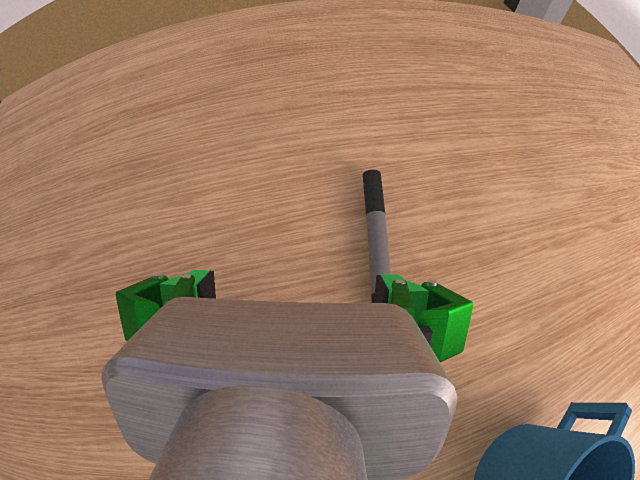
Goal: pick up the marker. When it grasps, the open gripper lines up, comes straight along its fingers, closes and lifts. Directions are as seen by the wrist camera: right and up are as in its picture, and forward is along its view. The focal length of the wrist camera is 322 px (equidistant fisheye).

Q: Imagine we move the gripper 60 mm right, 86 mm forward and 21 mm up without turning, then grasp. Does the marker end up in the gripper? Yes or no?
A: Yes

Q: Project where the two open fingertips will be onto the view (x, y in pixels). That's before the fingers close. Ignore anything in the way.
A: [328, 245] and [429, 247]

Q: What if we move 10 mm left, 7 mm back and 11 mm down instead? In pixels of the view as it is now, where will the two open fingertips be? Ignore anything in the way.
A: [193, 312] and [356, 318]

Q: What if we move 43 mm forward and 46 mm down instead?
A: [239, 348] and [361, 351]

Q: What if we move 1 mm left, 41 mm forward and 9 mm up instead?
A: [234, 266] and [362, 269]

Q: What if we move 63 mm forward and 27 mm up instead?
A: [243, 237] and [359, 239]

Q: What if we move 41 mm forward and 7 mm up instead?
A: [235, 269] and [363, 272]

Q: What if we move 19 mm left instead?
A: [183, 288] and [338, 294]

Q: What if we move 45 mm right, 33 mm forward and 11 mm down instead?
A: [305, 301] and [434, 301]
